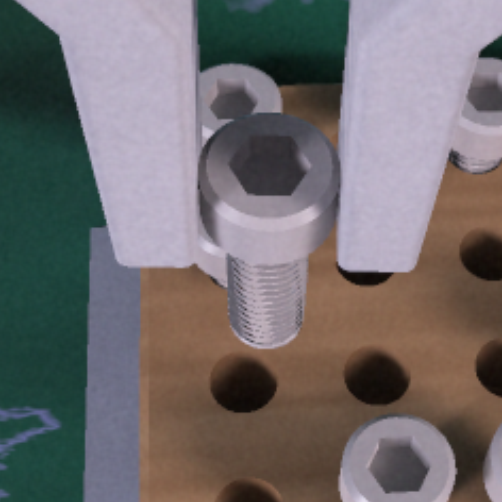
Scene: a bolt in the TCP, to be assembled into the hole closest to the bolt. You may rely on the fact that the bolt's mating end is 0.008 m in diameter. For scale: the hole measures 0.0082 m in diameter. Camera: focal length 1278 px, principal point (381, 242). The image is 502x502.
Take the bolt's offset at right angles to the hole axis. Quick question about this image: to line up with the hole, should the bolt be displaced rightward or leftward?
It should be displaced leftward.
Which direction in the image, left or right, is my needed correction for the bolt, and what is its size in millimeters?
Left, 3 mm
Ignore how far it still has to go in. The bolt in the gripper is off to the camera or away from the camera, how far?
To the camera, 3 mm.
